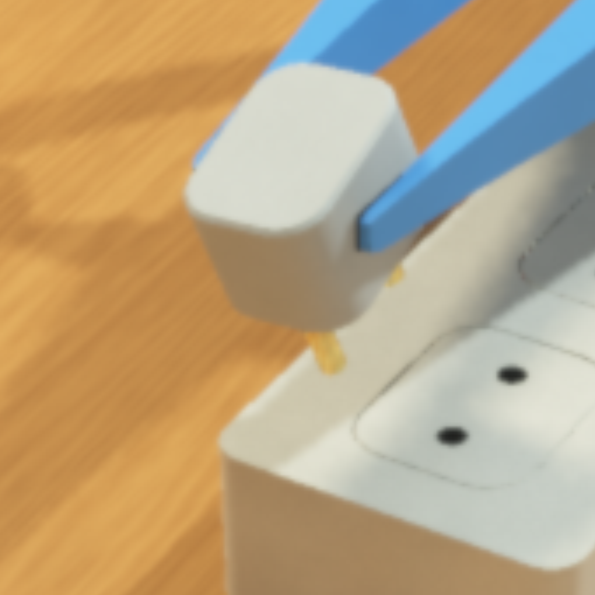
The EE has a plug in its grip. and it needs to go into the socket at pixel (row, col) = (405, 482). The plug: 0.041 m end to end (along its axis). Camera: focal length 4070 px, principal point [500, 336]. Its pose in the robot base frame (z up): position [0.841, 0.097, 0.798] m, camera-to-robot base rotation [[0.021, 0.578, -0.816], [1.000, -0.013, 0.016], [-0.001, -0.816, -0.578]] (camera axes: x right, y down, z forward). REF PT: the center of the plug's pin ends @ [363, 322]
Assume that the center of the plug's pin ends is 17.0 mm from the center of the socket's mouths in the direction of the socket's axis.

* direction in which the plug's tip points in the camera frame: [0.25, 0.64, 0.72]
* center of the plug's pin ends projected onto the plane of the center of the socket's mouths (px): [365, 409]
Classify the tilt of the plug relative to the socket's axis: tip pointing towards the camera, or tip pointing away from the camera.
away
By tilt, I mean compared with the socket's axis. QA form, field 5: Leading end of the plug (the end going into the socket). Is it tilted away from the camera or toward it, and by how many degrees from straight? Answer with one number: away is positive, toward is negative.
12.6°
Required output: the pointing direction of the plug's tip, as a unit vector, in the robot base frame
[-0.21, 0.25, -0.94]
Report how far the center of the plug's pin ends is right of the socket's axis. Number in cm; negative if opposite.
-1.87
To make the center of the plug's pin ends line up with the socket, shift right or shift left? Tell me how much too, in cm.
right, 1.87 cm
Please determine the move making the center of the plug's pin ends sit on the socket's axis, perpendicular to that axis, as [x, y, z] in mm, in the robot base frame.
[-0.7, 18.7, 0.0]
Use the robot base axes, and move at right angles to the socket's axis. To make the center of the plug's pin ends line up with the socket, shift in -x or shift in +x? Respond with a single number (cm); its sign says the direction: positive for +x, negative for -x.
-0.07
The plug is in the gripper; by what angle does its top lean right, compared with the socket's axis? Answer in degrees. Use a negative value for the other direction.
-14.7
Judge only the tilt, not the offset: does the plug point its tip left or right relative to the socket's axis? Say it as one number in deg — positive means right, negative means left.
+14.7
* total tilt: 19.3°
